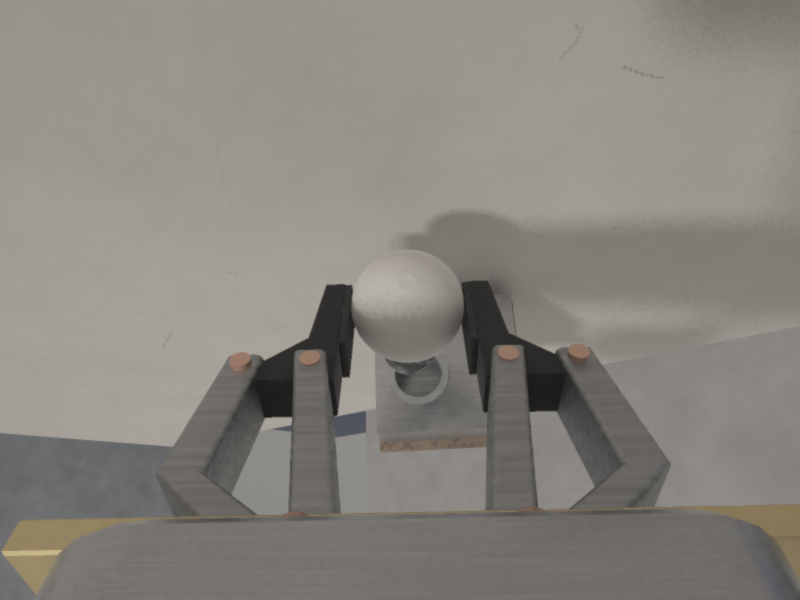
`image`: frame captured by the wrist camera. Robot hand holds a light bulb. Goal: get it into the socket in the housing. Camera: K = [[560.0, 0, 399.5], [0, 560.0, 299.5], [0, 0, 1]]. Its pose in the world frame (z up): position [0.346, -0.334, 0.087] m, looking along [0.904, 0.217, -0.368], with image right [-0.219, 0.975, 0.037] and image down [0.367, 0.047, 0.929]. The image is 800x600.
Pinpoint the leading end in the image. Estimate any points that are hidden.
(408, 350)
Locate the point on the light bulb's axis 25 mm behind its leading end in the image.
(408, 321)
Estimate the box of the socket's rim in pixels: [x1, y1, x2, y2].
[394, 350, 441, 396]
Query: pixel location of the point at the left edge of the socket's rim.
(394, 374)
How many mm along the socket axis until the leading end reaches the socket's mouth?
Hard to tell when looking along the axis: about 22 to 44 mm. A look from the side would settle it.
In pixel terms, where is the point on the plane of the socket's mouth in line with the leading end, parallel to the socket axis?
(418, 374)
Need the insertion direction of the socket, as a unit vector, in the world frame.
[0.94, 0.34, 0.00]
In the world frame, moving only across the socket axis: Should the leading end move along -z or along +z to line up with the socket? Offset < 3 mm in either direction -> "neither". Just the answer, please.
neither
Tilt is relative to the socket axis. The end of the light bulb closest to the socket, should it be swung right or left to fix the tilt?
It should be swung right.
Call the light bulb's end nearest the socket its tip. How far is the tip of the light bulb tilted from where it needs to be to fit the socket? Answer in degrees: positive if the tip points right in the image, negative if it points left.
-6°
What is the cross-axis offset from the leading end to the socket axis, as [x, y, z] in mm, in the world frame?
[0.0, 0.0, -0.2]
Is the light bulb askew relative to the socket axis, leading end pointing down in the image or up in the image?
down
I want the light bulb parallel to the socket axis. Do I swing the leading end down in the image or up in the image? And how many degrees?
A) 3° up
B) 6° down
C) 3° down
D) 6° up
A
